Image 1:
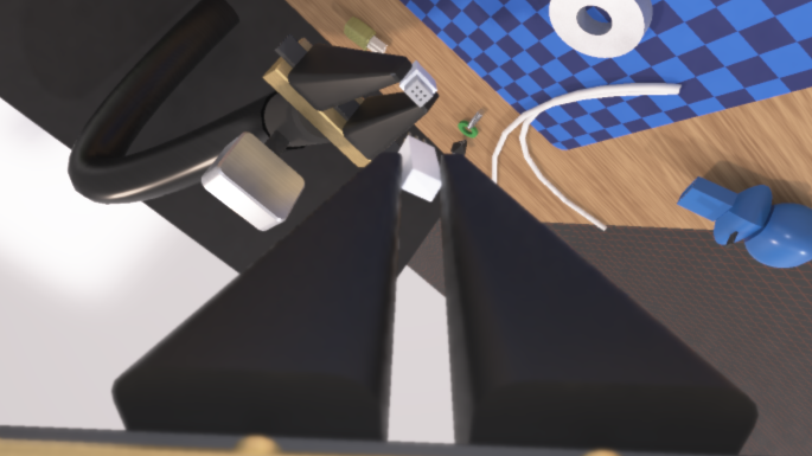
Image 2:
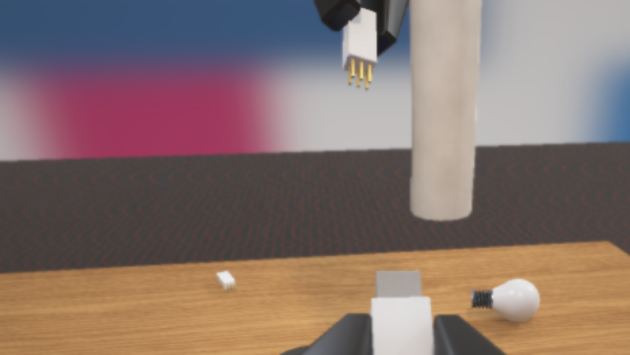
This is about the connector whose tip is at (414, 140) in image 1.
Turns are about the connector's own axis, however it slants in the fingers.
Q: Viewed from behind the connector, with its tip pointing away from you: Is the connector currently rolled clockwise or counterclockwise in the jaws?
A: Clockwise
